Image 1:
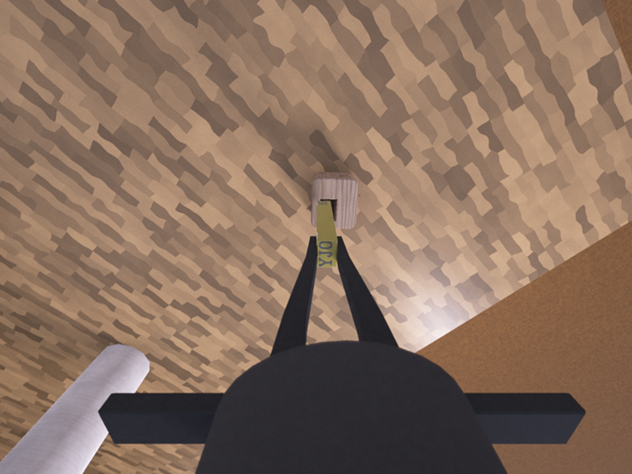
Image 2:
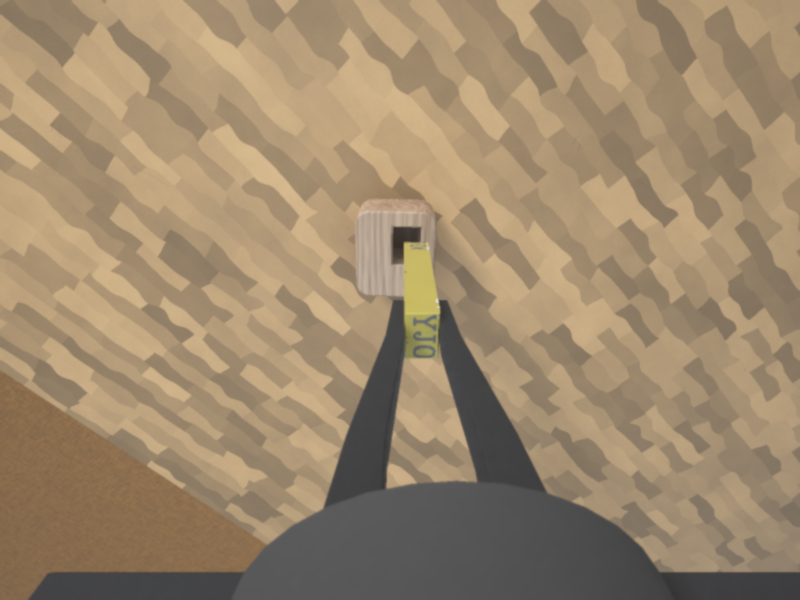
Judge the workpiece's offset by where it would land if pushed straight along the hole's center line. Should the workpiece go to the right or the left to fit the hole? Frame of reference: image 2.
It should go to the left.
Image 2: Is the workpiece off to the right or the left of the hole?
It's off to the right.
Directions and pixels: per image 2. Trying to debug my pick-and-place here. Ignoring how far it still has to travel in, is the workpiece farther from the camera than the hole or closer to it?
Farther
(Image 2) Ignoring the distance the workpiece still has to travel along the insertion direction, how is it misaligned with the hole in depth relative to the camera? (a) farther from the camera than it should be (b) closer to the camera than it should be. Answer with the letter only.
a
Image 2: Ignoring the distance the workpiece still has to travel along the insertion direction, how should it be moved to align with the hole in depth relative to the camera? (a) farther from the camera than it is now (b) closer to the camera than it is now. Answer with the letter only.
b
